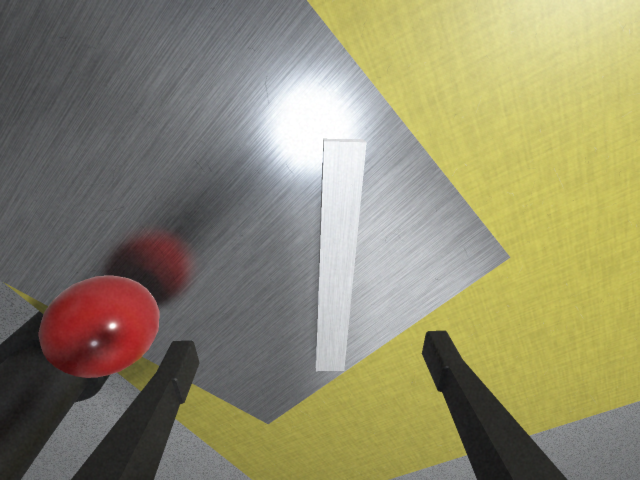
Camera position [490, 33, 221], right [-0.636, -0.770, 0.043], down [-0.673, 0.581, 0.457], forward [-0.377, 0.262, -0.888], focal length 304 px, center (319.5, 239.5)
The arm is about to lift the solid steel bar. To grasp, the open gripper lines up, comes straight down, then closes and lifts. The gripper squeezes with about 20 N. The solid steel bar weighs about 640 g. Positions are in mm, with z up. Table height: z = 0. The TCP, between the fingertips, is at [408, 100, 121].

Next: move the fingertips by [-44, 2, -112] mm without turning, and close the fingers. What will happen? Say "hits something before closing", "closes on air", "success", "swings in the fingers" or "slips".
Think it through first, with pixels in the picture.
Open fingertips: [279, 275] and [401, 271]
Their height above the table: 8 mm
Way in: clear.
The fingers overlap it by 5 mm from their tips.
Width at the pads: 28 mm
Once gripped, the pads press on it head-on.
Weight: about 640 g
Center of mass: [335, 274], 2 mm horizontally from the middle of where it's gripped
The pads can hold that.
Answer: success
